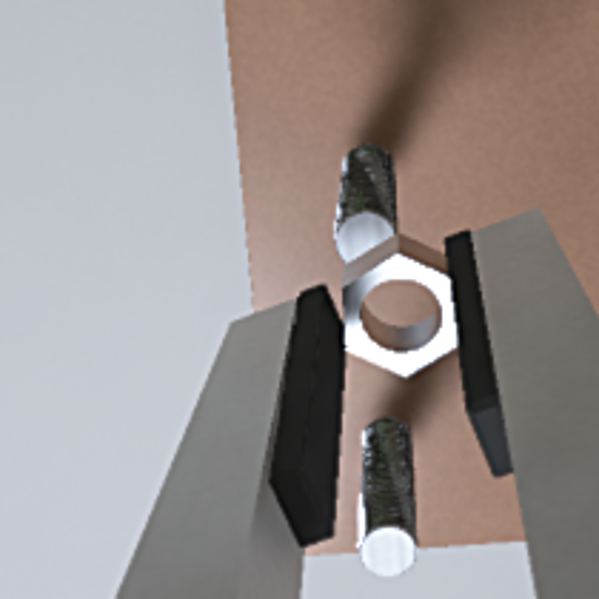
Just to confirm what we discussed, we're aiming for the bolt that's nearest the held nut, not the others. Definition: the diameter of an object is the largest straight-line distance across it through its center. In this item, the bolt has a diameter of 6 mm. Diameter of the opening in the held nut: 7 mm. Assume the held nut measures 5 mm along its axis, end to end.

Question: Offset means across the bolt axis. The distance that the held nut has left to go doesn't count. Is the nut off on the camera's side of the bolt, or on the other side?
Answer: the other side
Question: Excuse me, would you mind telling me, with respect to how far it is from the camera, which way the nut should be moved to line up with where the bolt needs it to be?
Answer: Nearer the camera
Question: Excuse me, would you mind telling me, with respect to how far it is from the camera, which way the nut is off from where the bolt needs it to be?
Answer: Too far from the camera
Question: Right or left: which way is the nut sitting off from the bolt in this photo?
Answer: right
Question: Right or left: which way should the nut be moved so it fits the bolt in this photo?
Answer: left
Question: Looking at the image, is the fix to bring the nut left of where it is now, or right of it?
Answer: The fix is to bring it left.
